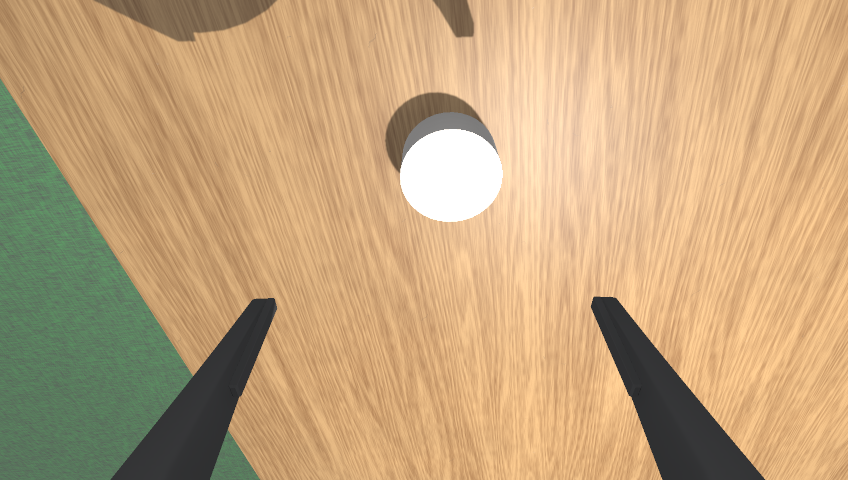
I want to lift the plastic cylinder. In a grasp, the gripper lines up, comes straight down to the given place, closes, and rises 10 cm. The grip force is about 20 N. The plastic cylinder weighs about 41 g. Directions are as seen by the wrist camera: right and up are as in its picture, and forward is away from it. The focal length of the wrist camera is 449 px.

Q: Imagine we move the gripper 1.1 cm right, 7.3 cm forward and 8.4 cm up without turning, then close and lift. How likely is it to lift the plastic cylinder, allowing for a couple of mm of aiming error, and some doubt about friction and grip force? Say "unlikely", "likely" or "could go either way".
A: unlikely

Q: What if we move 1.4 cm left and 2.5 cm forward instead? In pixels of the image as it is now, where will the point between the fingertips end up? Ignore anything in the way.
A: (392, 292)

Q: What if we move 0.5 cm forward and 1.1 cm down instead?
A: (432, 335)
